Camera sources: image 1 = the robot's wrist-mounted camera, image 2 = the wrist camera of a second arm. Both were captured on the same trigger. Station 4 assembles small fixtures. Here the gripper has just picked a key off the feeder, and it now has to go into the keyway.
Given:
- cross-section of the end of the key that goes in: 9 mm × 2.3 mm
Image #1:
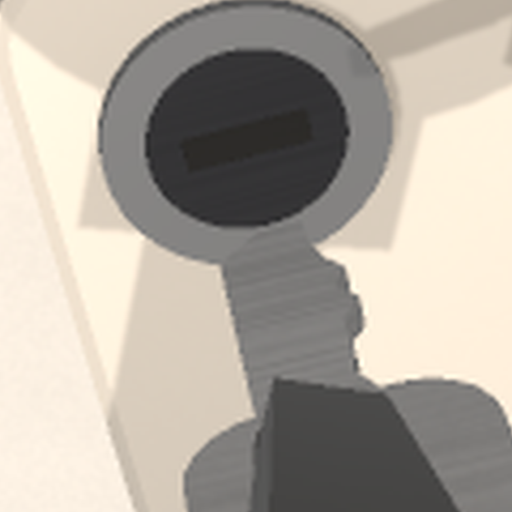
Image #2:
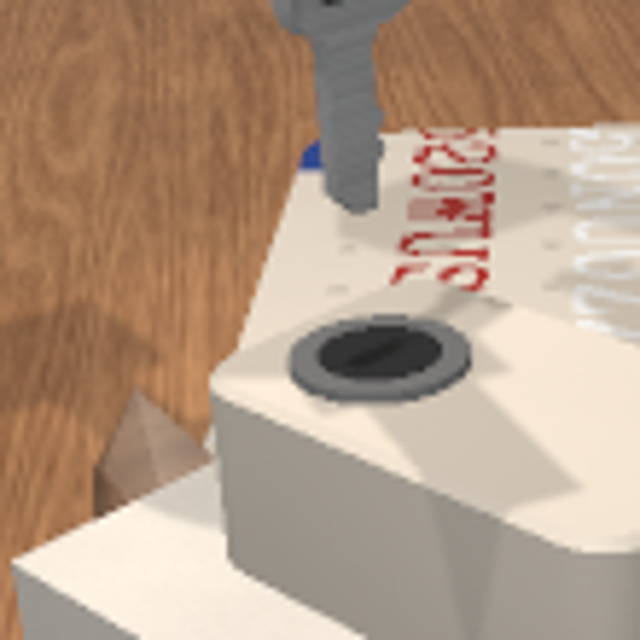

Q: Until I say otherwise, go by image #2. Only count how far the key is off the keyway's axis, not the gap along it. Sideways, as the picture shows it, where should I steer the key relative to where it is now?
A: Further right

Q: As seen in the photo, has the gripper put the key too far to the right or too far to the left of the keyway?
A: It has put it too far to the left.

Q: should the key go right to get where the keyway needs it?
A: yes

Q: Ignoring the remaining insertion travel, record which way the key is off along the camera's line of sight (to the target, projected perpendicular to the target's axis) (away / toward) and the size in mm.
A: Away, 2 mm

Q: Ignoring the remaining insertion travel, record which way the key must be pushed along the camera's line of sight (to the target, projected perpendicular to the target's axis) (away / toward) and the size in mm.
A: Toward, 2 mm
